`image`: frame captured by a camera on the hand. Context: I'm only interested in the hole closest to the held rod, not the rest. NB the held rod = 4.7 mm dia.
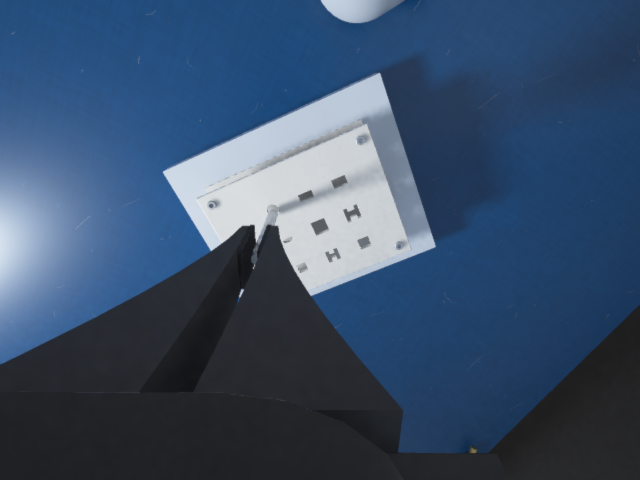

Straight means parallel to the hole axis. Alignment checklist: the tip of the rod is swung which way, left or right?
right

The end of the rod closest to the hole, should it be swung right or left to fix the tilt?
It should be swung left.

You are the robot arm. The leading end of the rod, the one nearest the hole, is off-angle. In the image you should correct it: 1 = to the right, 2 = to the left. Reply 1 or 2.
2

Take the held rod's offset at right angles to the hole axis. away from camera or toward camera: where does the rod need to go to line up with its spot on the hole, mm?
toward camera, 1.1 mm

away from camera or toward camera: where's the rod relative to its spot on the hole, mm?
away from camera, 1.1 mm
